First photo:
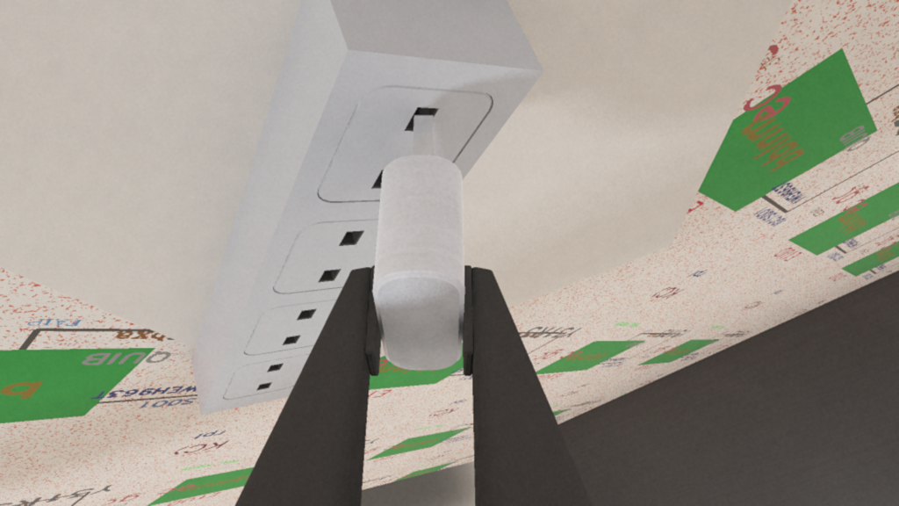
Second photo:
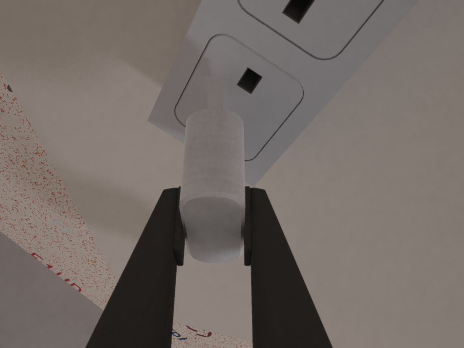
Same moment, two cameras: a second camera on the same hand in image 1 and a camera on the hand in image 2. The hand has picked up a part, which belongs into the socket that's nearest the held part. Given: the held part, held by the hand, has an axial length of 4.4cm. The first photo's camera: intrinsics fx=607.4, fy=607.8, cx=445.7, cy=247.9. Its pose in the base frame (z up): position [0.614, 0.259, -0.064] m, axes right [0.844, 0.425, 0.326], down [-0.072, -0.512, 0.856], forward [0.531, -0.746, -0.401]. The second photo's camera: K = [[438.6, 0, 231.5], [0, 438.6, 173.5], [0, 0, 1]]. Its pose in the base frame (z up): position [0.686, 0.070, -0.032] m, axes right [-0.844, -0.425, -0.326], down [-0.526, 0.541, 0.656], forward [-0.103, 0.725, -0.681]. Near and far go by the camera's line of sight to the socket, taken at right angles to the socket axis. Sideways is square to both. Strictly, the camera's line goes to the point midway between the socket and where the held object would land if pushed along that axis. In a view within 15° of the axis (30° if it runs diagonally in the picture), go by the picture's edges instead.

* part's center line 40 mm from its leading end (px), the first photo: (421, 312)
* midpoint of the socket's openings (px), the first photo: (402, 151)
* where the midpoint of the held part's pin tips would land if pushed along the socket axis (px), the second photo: (222, 104)
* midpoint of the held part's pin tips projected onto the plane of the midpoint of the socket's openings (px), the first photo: (419, 144)
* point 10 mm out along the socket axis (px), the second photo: (223, 122)
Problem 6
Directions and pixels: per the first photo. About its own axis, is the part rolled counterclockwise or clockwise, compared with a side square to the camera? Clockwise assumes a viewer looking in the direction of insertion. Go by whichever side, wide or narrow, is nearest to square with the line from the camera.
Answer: counterclockwise
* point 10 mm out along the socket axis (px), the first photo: (415, 186)
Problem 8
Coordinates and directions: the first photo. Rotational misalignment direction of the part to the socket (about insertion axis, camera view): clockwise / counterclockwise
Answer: counterclockwise
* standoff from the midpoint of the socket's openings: 4.7 mm
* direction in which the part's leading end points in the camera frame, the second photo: [0.00, -0.81, 0.58]
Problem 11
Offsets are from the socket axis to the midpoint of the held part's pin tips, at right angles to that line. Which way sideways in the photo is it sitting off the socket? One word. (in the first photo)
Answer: right
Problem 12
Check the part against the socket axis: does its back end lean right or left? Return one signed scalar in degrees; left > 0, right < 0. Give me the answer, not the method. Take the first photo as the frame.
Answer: 17
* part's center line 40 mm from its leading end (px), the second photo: (214, 221)
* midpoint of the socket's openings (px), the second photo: (234, 104)
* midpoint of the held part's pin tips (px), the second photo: (217, 112)
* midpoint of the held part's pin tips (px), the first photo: (425, 160)
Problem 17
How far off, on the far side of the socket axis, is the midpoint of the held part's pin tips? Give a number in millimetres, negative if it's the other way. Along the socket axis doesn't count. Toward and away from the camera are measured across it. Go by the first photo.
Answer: -0.1
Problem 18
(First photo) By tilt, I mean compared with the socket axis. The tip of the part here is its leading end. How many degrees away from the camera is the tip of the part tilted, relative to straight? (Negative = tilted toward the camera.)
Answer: 14°
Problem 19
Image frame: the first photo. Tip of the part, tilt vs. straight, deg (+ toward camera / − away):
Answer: -14°
